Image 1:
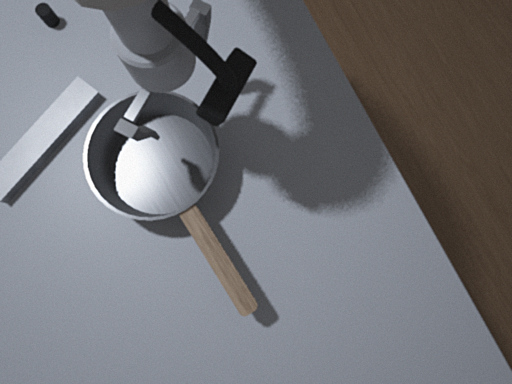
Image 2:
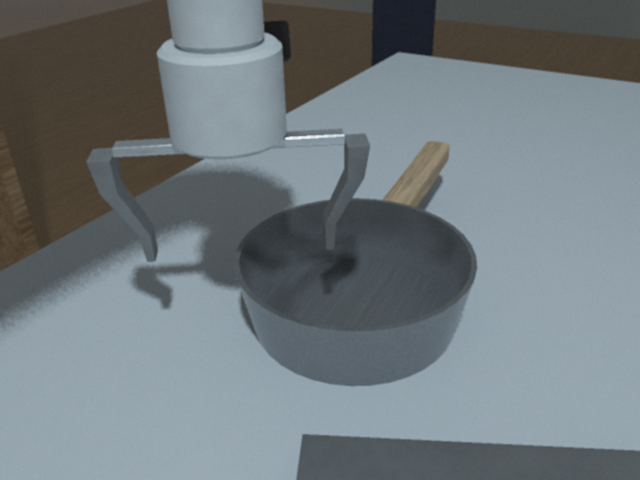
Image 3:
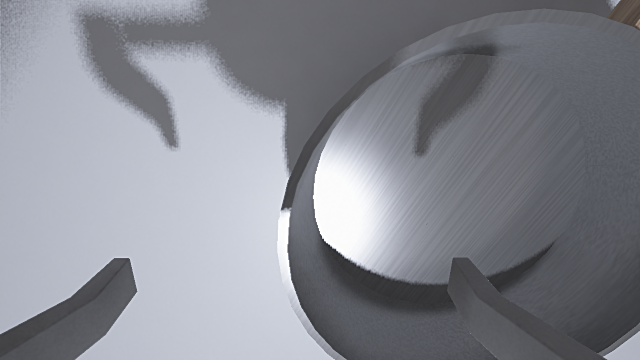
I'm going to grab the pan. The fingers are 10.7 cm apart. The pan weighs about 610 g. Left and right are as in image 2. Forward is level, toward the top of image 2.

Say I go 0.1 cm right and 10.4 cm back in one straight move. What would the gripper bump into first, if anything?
Nothing
